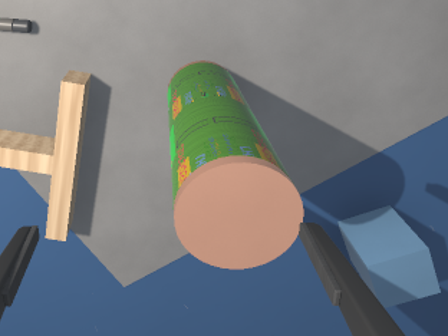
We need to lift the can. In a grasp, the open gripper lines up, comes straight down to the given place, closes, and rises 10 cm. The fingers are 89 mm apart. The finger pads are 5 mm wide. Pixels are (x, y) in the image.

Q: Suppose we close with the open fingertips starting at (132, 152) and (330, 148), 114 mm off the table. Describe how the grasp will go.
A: It slips out as the fingers close.
